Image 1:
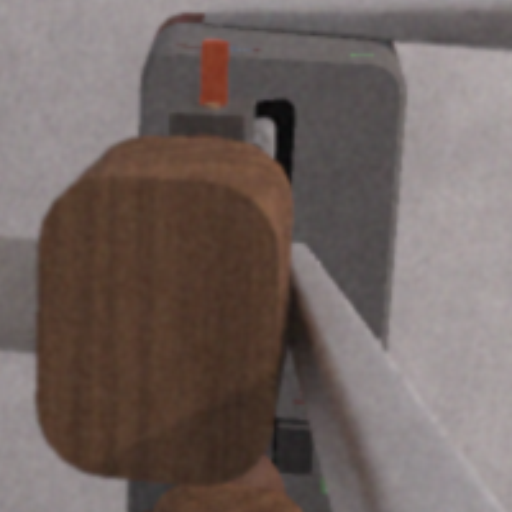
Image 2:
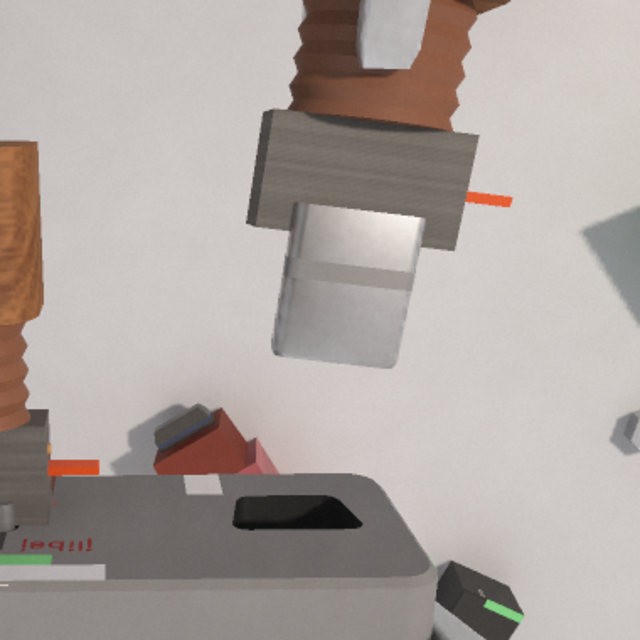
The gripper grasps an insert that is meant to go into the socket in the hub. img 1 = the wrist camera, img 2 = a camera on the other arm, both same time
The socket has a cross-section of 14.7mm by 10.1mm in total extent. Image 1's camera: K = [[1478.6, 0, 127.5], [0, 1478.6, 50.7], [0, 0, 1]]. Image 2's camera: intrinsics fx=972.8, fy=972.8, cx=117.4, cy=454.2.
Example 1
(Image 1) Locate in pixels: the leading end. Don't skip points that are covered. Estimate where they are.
[229, 181]
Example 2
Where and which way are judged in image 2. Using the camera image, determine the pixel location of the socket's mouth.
[292, 511]
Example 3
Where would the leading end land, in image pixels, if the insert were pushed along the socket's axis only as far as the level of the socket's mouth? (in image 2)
[316, 505]
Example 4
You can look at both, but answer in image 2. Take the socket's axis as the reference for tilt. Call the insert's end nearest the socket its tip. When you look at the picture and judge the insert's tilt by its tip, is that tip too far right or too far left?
The tip is too far left.
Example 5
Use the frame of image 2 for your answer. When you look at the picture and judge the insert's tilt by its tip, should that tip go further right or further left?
The tip should go further right.
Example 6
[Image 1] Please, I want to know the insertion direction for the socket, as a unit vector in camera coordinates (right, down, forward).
[0.10, -0.24, 0.97]
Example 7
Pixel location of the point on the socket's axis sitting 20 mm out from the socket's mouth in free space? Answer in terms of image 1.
[245, 216]
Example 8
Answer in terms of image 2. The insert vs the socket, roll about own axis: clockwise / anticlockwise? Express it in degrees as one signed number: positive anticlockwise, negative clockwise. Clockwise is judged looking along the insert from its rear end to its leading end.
1
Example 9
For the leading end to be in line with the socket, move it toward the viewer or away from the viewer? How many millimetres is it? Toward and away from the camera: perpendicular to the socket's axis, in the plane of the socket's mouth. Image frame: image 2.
toward, 2.4 mm
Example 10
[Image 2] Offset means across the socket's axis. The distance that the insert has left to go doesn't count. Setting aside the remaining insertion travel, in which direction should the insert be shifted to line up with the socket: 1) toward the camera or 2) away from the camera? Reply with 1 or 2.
1
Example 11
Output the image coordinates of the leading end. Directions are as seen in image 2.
[326, 355]
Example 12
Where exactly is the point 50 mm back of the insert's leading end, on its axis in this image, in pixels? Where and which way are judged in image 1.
[164, 314]
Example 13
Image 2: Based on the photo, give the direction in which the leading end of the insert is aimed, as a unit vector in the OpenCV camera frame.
[-0.12, 0.95, 0.28]
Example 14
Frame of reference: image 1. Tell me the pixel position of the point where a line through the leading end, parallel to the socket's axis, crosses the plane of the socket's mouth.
[235, 130]
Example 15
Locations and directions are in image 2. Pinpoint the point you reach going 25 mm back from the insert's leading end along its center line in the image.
[368, 121]
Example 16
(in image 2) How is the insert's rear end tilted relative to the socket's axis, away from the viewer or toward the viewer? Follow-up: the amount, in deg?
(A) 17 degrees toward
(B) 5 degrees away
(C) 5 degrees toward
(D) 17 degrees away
B
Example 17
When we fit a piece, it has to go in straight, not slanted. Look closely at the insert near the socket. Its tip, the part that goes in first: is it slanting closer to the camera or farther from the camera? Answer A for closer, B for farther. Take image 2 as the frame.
A
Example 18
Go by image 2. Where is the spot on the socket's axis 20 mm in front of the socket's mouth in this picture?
[301, 344]
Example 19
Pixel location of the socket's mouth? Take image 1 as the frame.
[249, 157]
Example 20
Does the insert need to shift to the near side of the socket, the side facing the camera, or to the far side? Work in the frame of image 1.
far
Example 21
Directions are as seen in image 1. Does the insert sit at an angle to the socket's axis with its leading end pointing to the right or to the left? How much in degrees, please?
right, 4 degrees
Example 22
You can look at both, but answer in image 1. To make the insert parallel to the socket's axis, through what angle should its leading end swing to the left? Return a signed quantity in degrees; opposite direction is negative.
4
